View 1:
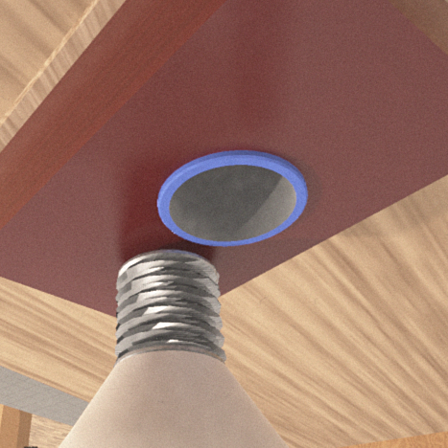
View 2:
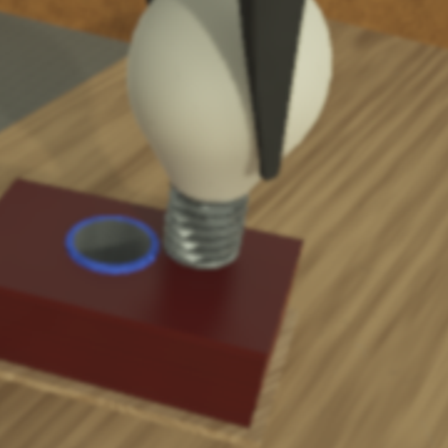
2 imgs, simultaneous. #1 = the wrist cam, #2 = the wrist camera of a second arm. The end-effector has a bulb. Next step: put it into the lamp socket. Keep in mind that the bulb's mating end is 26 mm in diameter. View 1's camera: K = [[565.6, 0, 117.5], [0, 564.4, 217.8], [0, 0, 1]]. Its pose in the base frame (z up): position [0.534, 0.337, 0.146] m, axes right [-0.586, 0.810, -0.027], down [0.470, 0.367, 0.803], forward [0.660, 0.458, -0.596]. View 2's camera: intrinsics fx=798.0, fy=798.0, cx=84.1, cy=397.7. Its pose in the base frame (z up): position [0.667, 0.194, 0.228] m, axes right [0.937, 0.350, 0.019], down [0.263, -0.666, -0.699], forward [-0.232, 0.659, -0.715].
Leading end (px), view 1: [167, 274]
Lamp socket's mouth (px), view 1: [231, 206]
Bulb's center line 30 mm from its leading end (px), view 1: [170, 391]
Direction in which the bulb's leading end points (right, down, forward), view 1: [0.03, -0.80, 0.60]
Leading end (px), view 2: [200, 247]
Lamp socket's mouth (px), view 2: [112, 241]
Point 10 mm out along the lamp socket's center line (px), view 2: [113, 215]
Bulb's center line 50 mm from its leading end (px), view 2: [222, 104]
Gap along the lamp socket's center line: 0.9 mm
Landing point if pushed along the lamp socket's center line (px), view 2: [200, 249]
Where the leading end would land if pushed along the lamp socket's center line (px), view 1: [167, 271]
